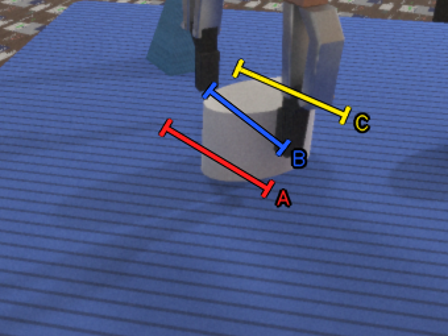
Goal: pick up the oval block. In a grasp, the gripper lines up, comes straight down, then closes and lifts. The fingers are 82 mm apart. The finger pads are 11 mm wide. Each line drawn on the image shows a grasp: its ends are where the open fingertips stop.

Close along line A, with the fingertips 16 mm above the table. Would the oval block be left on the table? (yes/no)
yes
